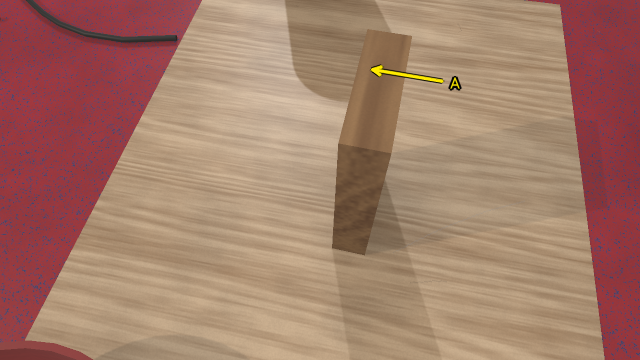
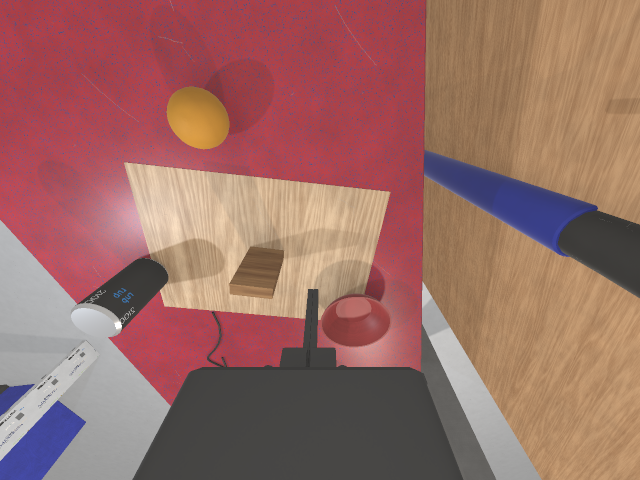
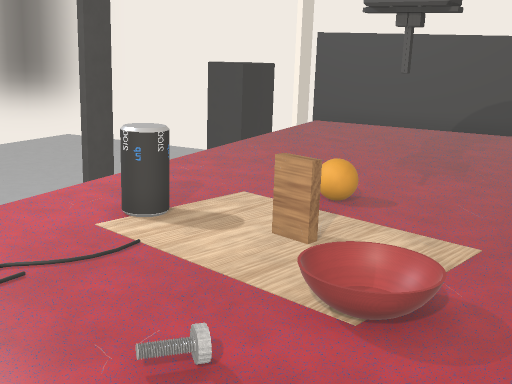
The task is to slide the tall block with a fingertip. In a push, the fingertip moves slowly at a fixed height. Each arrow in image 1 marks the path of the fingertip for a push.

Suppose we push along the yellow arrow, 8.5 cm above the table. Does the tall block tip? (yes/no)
yes

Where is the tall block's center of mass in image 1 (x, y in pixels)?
(365, 158)
